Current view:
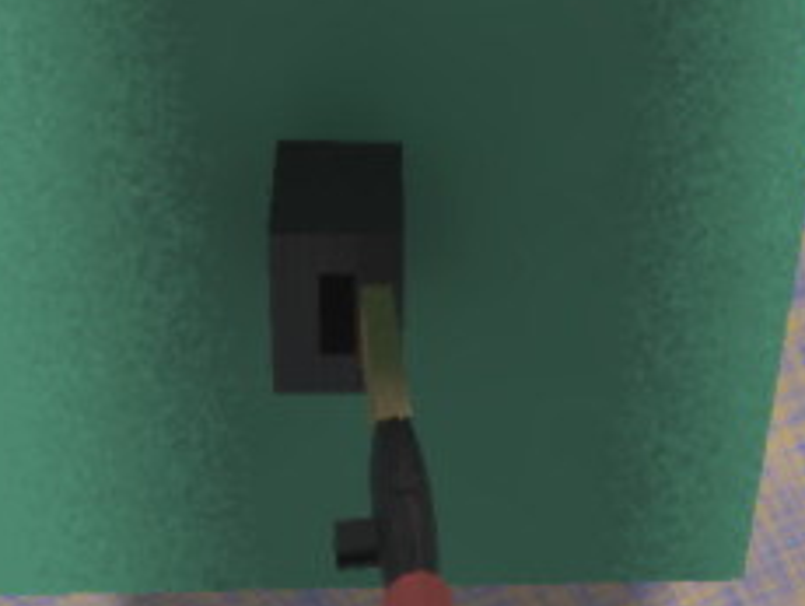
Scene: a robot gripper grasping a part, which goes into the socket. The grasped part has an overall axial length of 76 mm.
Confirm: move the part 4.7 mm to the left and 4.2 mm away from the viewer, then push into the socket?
Not yet. Tilt the part's rear end 5.4 degrees to the left and 8.6 degrees toward the viewer, pivoting on its tip. Then make that move, and push it straight in.
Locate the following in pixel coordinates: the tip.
[376, 318]
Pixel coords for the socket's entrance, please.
[337, 316]
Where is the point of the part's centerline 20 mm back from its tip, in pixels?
[393, 441]
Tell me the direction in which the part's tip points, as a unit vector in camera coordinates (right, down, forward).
[-0.18, -0.66, 0.73]
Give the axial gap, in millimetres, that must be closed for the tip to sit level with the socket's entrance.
6.4 mm
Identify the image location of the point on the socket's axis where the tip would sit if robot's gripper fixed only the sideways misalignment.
[336, 346]
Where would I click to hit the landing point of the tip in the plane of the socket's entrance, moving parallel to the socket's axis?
[375, 288]
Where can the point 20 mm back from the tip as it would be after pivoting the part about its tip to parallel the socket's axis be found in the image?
[376, 422]
